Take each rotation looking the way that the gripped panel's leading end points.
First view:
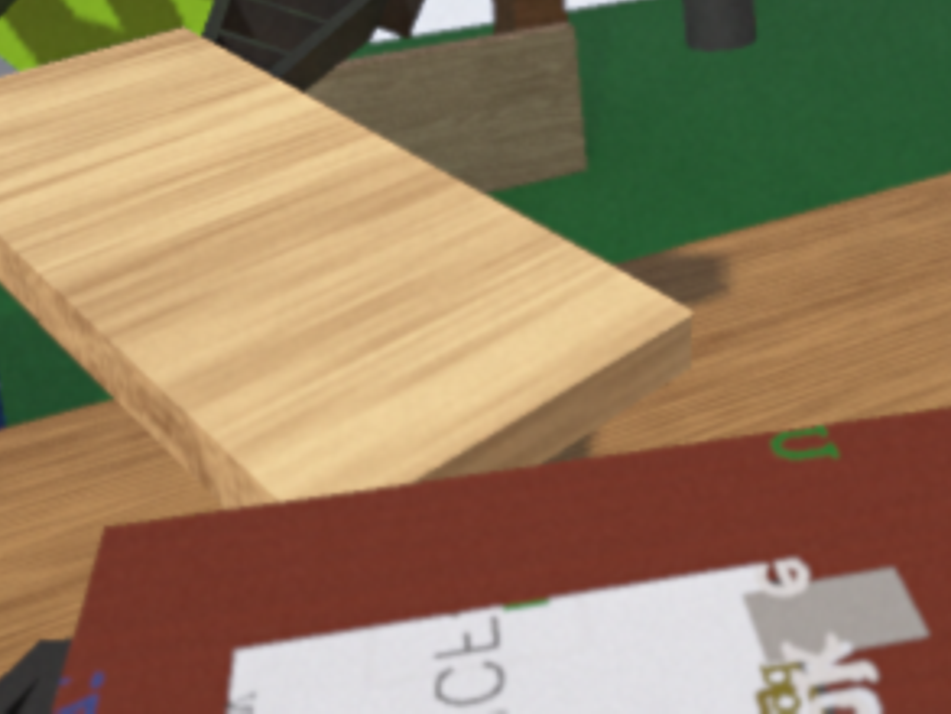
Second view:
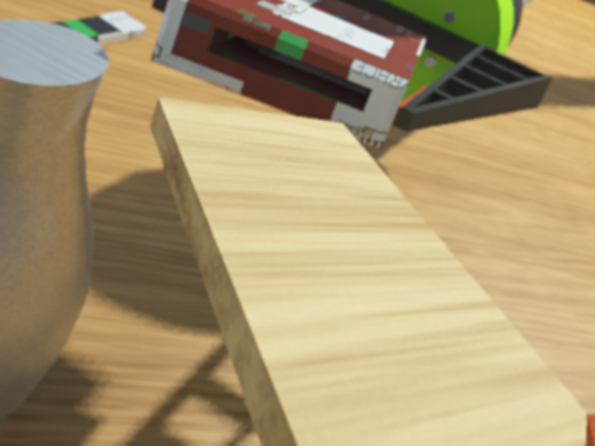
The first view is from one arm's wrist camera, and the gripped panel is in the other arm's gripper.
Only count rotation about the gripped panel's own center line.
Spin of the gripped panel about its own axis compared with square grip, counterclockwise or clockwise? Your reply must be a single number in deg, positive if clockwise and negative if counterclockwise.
28
